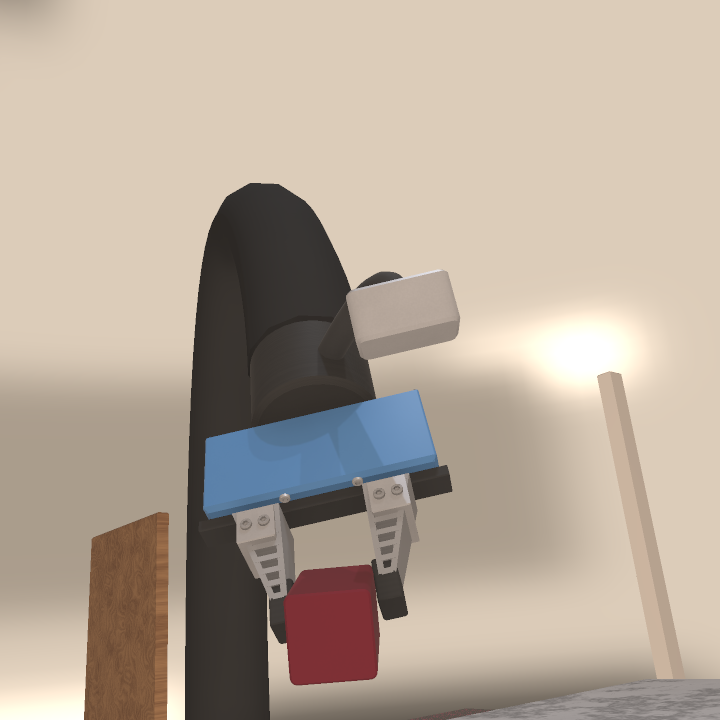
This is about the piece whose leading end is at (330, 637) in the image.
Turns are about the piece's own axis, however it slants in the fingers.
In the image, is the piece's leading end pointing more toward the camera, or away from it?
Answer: Toward
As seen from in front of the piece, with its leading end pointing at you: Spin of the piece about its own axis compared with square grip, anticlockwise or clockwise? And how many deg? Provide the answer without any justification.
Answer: 8° clockwise
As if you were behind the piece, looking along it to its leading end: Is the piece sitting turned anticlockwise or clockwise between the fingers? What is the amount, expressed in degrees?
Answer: 8° anticlockwise
